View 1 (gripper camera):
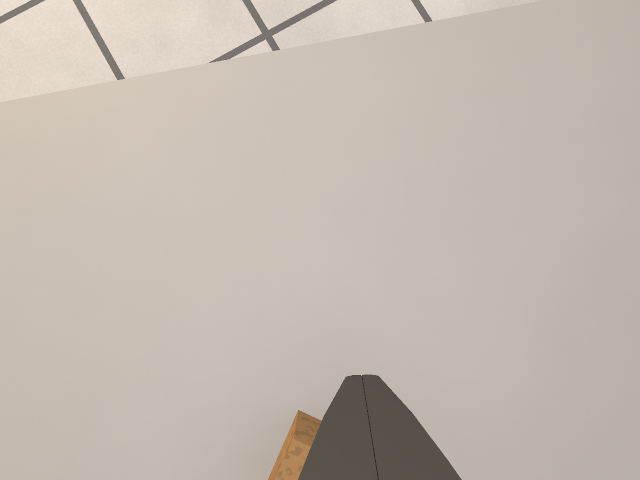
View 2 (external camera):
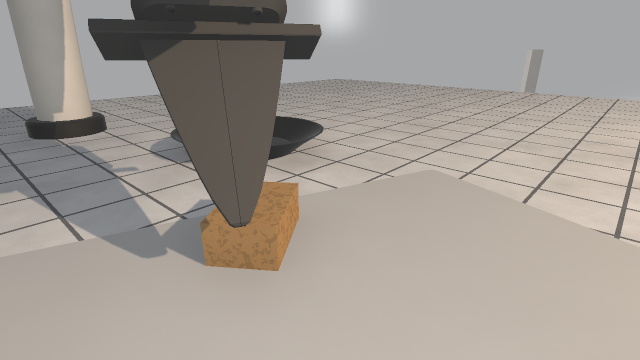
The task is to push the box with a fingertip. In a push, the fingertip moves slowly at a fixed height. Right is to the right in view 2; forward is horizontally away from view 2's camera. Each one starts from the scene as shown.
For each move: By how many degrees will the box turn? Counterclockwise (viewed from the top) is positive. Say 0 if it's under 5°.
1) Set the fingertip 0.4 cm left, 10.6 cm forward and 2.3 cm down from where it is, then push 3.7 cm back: 0
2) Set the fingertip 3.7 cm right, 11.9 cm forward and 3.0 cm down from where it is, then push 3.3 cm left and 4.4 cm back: 0
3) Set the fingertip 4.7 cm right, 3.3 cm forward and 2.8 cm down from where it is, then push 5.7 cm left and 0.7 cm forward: -49
